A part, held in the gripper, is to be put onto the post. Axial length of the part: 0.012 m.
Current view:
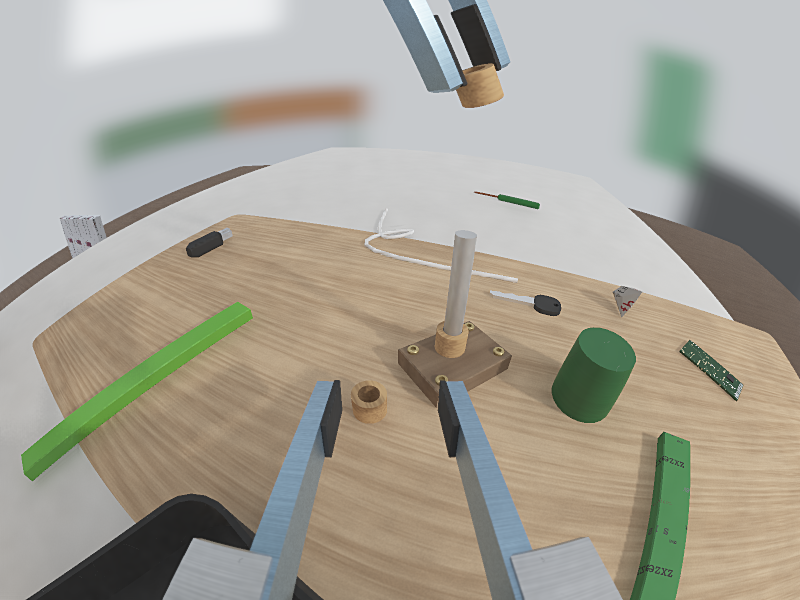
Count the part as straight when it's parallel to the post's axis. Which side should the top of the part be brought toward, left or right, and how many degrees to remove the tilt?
Right, 22.2°
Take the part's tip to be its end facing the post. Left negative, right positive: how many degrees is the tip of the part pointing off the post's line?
22.2°
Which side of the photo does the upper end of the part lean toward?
The left.
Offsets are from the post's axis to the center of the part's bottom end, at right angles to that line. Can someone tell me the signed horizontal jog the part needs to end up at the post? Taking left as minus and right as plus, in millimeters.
-1.6 mm
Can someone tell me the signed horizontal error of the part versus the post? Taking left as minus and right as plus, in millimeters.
+1.6 mm
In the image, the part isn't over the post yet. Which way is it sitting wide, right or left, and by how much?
Right, 1.6 mm
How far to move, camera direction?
2.7 mm away from the camera.
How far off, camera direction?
2.7 mm too close to the camera.
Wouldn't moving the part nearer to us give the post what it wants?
No
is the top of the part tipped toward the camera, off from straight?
yes
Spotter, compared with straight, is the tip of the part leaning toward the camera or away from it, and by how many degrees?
Away from the camera, 17.8°
